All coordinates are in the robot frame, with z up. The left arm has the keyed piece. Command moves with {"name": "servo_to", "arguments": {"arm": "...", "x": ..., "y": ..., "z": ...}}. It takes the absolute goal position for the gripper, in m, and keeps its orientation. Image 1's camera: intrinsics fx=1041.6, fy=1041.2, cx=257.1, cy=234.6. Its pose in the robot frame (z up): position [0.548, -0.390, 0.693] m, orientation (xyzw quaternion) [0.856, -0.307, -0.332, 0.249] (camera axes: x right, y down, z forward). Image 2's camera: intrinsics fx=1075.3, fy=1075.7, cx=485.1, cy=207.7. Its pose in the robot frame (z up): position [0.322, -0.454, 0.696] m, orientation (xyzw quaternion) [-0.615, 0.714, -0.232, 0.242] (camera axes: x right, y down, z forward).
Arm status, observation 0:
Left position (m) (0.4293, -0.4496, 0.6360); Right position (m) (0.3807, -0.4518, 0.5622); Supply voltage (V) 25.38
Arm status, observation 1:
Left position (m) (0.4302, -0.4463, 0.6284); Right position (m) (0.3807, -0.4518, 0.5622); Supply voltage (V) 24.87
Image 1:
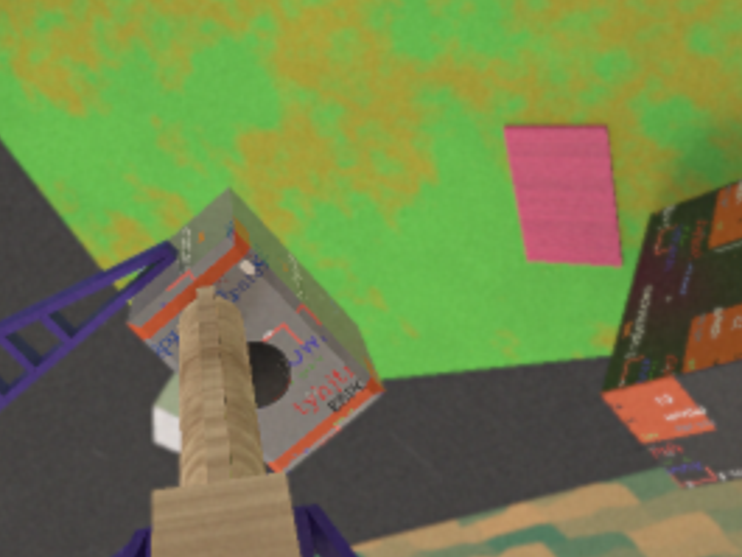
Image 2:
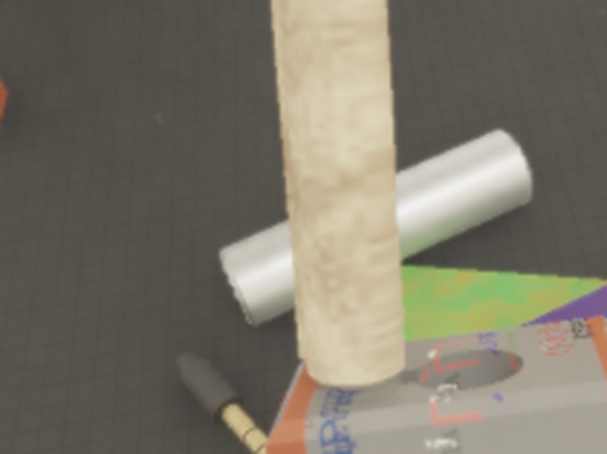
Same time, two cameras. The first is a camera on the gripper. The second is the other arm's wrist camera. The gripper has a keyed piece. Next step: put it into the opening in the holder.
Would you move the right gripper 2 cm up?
{"name": "servo_to", "arguments": {"arm": "right", "x": 0.3807, "y": -0.4518, "z": 0.5822}}

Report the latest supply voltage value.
24.87 V

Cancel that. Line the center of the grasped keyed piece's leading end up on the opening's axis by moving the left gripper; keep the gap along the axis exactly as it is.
{"name": "servo_to", "arguments": {"arm": "left", "x": 0.4290, "y": -0.4603, "z": 0.6294}}
